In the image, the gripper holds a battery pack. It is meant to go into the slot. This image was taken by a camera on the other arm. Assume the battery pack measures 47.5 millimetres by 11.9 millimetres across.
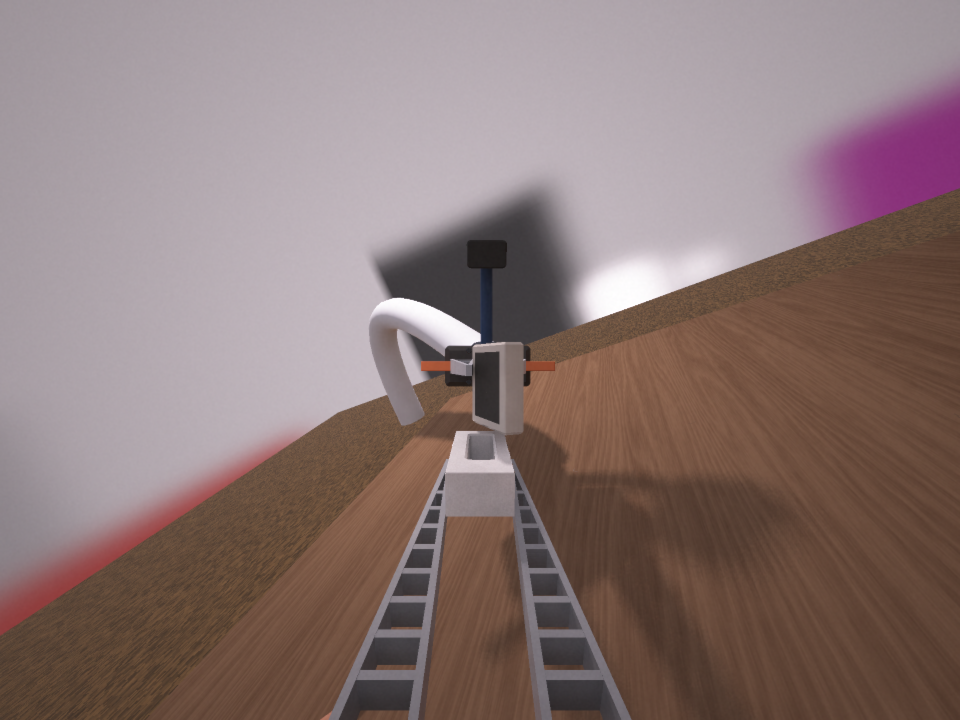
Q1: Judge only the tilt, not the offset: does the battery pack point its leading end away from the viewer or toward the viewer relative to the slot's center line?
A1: toward

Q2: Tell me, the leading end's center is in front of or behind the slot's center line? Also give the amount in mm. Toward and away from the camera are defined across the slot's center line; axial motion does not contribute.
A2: 18.1 mm behind

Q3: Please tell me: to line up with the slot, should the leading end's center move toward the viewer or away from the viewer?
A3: toward

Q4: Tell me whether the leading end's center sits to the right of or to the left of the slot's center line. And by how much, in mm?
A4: 8.3 mm right

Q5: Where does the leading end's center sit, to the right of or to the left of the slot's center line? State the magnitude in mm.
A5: 8.3 mm right

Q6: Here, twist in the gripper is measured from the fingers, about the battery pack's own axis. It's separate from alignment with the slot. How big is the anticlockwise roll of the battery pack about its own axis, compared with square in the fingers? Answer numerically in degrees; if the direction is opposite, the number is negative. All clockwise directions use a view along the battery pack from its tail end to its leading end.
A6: 22

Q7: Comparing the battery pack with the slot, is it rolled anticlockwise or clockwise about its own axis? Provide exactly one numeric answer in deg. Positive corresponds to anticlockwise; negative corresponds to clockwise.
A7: 22

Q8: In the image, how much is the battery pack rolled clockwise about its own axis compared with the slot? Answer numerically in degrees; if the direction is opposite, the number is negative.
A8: -22
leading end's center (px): x=495, y=427
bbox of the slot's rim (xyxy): [466, 433, 495, 458]
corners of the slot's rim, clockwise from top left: x=469, y=433, x=492, y=433, x=495, y=458, x=466, y=458
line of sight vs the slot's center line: 75°
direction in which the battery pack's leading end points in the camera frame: [0.00, 1.00, 0.00]
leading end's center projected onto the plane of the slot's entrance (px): x=495, y=436
